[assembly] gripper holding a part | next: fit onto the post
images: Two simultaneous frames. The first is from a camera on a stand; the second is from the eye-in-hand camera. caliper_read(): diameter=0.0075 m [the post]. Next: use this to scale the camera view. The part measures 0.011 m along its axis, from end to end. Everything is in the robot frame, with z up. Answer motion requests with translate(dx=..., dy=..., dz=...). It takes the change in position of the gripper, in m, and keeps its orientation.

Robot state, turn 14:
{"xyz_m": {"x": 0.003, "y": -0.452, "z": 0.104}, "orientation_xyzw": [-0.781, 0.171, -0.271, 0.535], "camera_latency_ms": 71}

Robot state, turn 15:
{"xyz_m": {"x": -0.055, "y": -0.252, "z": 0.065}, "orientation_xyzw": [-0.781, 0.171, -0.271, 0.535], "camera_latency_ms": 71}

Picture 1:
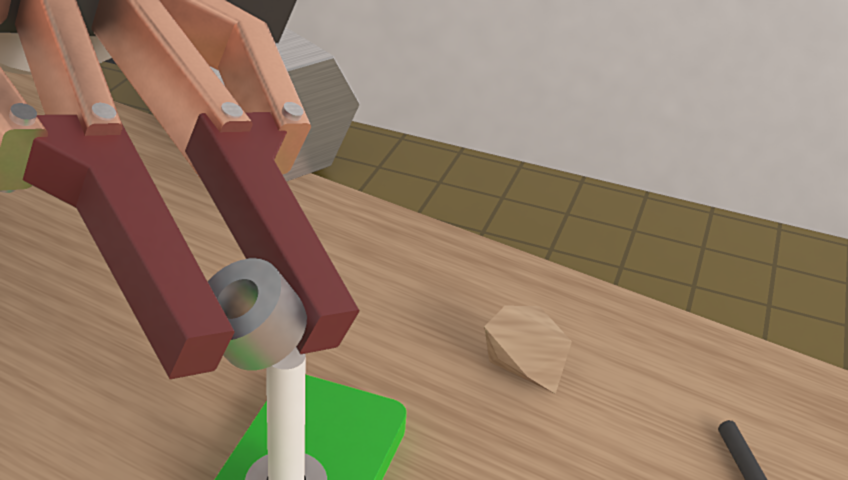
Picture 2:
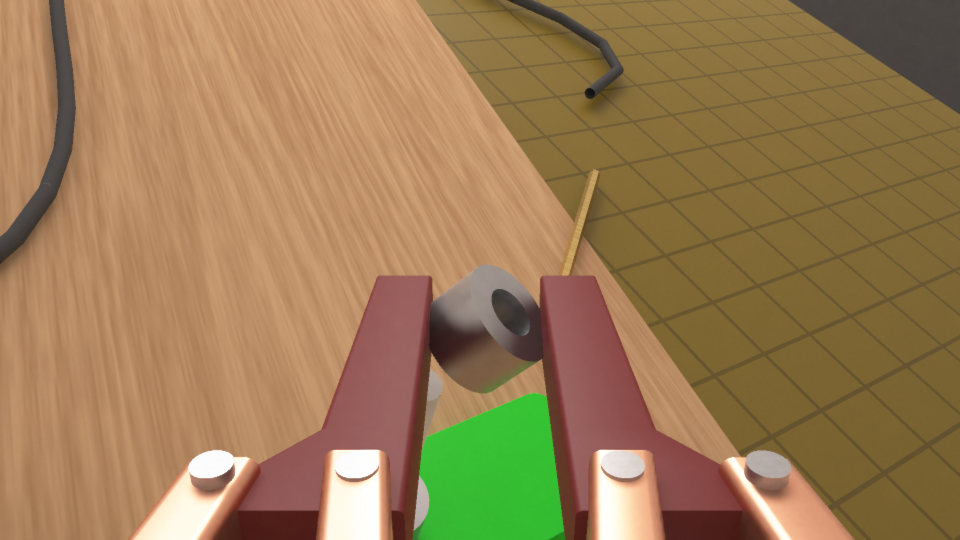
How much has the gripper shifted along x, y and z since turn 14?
{"x": -0.058, "y": 0.200, "z": -0.039}
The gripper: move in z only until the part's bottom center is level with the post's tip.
translate(dx=0.000, dy=0.000, dz=-0.010)
